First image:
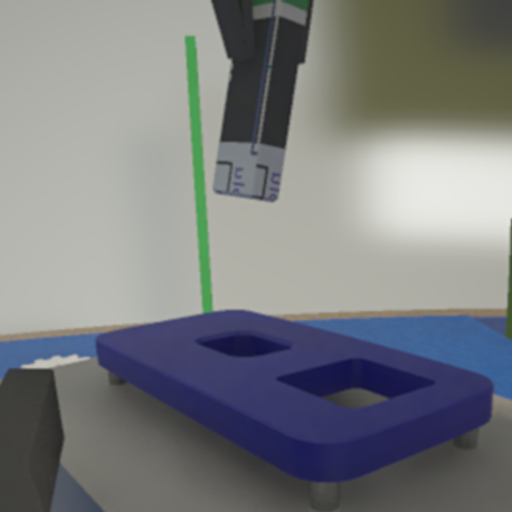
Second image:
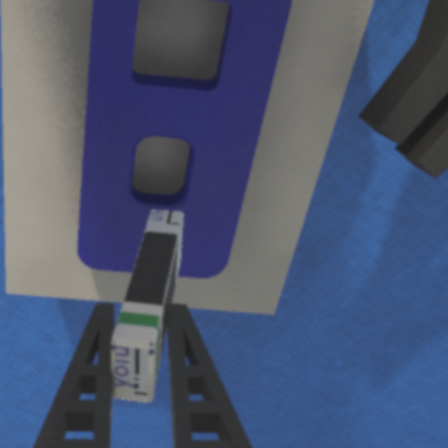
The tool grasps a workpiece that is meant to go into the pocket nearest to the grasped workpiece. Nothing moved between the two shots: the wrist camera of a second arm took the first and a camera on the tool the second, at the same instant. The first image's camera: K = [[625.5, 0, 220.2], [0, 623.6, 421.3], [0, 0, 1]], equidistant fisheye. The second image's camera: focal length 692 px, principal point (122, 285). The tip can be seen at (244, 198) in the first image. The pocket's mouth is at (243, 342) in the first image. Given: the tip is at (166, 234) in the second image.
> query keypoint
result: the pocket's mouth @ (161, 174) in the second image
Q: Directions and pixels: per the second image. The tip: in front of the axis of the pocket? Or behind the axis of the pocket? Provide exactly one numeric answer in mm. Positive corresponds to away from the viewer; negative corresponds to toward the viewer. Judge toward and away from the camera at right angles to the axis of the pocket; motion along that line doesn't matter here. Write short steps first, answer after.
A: The second image: tip at (166, 234), pocket at (161, 174)
The first image: tip at (244, 198), pocket at (243, 342)
Let g be the gap along the axis, d the offset away from the second image's camera, and s the offset to the right in the second image
s ≈ 0.5 mm
In the second image it looks 14.9 mm out along the axis: 0.52 g + 0.86 d = 14.9
In the first image it looks 32.0 mm out along the axis: 0.97 g + 0.18 d - 0.17 s = 32.0
Solving: g = 33.6 mm, d = -3.0 mm
Answer: -3.0
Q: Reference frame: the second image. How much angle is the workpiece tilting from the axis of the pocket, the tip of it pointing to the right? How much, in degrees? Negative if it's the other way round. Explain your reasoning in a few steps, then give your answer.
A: Tip at (166, 234)
50 mm back along its center line: (134, 364)
If it were straight, that would be at (175, 389)
The difference has a component of 39.5 px to the left
At about 5.29 px/mm, that's 39.5 / 5.29 = 7.5 mm
Its tail end leans asin(7.5 / 50) = 9° that way, so its tip points to the right
Answer: 9
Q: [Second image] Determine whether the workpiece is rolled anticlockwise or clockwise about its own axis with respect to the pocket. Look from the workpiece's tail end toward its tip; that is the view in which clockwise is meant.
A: anticlockwise
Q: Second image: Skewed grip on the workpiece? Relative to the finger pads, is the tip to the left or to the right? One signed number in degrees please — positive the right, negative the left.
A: 9
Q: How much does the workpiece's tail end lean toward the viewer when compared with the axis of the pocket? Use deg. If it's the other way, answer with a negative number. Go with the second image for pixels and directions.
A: 7
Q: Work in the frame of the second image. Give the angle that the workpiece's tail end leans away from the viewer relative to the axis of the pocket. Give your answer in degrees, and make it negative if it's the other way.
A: -7
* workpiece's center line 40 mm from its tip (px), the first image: (269, 25)
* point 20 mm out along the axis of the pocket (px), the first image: (239, 257)
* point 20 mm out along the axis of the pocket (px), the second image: (163, 213)
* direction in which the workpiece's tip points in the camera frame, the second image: [0.17, -0.54, 0.82]
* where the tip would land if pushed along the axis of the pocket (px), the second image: (162, 164)
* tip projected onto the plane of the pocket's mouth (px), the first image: (251, 344)
